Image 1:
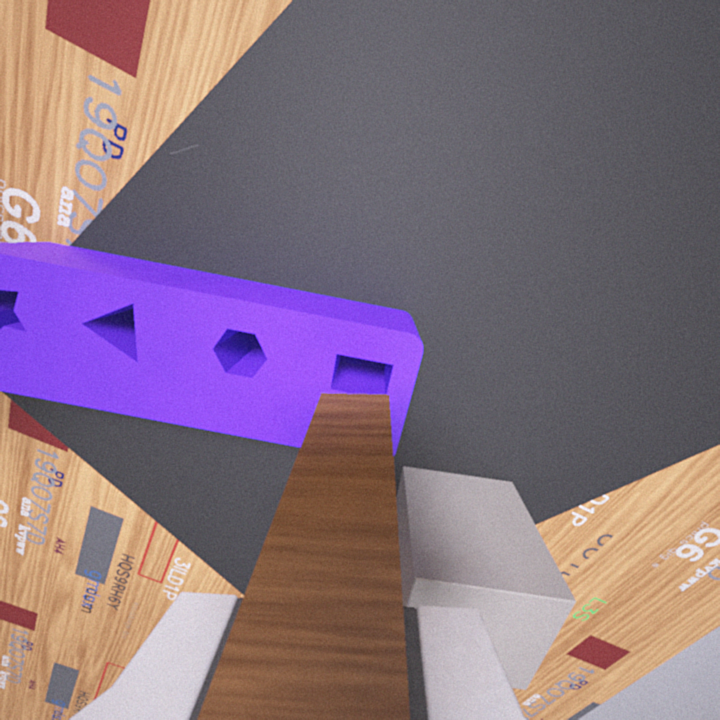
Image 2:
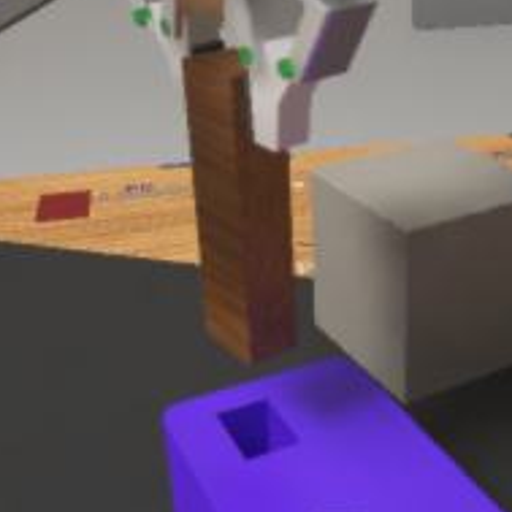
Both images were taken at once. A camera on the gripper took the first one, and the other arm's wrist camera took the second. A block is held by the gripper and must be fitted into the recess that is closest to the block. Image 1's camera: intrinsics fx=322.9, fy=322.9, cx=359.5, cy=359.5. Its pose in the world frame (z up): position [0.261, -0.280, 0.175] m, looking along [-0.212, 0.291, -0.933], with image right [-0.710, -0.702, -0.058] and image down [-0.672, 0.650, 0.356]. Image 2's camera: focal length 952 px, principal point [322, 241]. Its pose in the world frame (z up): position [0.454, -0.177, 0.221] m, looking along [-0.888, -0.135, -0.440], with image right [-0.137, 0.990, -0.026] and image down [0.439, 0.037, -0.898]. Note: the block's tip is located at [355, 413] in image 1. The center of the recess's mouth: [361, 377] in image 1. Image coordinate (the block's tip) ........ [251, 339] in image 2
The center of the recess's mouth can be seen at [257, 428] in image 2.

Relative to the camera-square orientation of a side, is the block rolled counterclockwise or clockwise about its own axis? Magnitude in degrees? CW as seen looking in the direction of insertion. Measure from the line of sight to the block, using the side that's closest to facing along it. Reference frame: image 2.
counterclockwise, 31 degrees

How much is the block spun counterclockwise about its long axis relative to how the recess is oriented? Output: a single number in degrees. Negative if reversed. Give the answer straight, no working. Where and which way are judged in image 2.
10

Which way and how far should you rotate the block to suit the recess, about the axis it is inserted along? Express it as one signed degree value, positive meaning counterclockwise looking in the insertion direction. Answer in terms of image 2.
-10°

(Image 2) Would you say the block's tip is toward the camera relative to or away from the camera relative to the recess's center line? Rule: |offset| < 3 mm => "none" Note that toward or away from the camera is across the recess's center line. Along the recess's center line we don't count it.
none

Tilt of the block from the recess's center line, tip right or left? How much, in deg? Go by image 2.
0 degrees
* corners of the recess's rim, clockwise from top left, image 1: [336, 353], [393, 364], [385, 399], [330, 389]
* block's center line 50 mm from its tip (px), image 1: [338, 535]
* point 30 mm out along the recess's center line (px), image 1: [356, 411]
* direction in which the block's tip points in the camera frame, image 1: [0.06, -0.36, 0.93]
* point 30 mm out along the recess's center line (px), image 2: [251, 344]
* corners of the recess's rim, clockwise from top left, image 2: [215, 414], [266, 398], [301, 442], [246, 460]
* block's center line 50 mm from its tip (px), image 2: [240, 178]
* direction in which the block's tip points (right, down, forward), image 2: [0.03, 0.90, 0.44]
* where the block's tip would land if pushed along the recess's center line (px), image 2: [257, 428]
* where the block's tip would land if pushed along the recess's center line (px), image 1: [360, 377]
